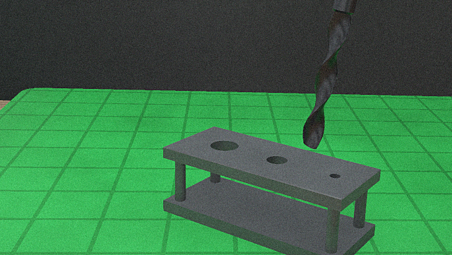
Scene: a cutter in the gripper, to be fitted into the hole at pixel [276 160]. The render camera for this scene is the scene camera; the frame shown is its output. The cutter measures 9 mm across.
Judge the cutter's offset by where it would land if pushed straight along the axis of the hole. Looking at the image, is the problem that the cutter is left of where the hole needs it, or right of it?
It's right of it.
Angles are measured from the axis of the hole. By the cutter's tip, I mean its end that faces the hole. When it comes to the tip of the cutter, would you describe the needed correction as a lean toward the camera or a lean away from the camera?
Away
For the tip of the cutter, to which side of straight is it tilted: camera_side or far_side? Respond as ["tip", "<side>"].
["tip", "camera_side"]
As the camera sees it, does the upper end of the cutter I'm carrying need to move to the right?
No
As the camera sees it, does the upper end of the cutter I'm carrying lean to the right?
Yes
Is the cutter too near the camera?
Yes
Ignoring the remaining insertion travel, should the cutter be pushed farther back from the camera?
Yes.
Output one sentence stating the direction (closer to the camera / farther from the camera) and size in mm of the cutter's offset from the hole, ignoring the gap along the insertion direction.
The cutter is 2.2 mm closer to the camera.
